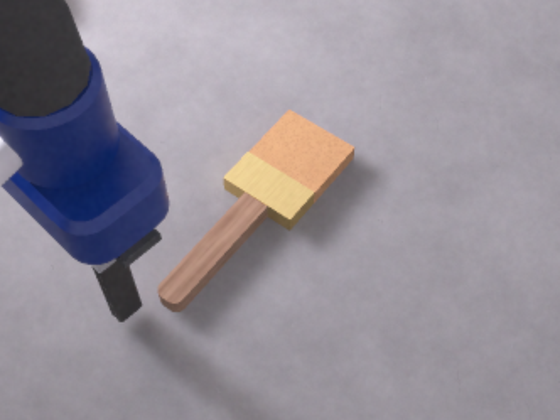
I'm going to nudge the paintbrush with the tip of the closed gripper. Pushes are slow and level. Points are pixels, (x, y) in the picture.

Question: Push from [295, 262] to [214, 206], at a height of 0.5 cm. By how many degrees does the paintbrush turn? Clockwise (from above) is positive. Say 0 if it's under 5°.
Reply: 27
